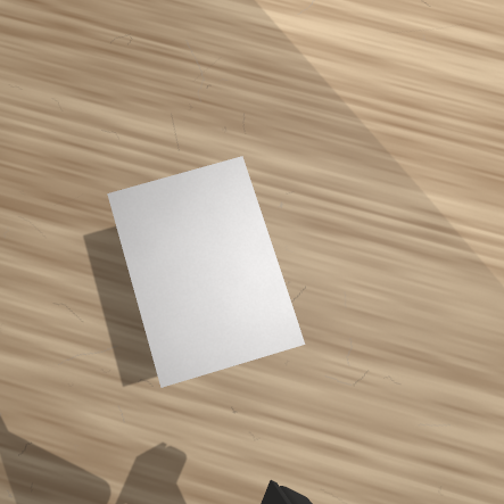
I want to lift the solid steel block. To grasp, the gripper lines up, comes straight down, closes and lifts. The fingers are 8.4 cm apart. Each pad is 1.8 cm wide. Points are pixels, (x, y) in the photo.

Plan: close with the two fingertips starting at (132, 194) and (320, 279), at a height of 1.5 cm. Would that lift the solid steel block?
No
